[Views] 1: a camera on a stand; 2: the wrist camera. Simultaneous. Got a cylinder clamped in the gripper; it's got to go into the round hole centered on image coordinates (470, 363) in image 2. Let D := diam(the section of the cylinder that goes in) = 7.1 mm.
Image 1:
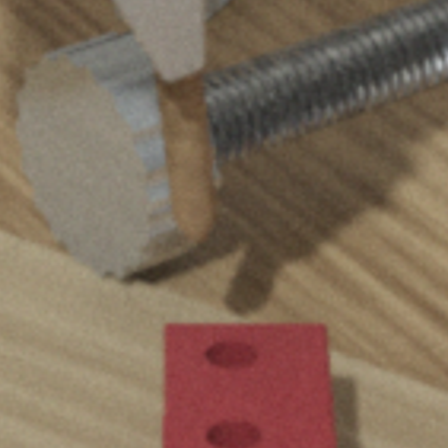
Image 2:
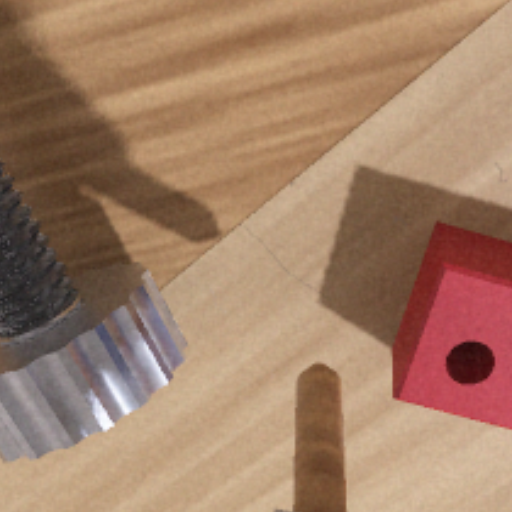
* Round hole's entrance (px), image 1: (231, 354)
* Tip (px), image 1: (198, 237)
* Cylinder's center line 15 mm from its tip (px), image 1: (188, 154)
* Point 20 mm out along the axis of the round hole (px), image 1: (231, 236)
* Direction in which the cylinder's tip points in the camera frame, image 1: [0.07, 0.74, 0.67]
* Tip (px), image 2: (319, 369)
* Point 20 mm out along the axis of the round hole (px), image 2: (481, 425)
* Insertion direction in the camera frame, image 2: [0.05, -0.56, 0.83]
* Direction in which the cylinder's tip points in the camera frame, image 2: [0.00, -0.65, 0.76]
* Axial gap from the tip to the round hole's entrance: 6.4 mm
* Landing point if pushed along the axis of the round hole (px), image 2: (320, 351)
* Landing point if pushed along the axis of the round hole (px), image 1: (198, 274)
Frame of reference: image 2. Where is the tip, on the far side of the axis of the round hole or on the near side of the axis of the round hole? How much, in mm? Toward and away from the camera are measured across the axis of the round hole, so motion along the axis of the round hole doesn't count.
3.4 mm to the near side
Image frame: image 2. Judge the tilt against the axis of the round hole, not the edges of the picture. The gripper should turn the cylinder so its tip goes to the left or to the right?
So the tip goes to the right.
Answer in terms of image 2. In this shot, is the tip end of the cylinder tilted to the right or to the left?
It's tilted to the left.
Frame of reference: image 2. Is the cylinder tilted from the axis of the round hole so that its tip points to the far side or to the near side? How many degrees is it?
7° to the near side
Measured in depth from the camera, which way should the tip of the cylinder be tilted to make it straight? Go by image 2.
Away from the camera
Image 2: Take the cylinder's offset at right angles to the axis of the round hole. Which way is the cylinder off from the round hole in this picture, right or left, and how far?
Left, 24.1 mm
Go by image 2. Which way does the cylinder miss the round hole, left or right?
left
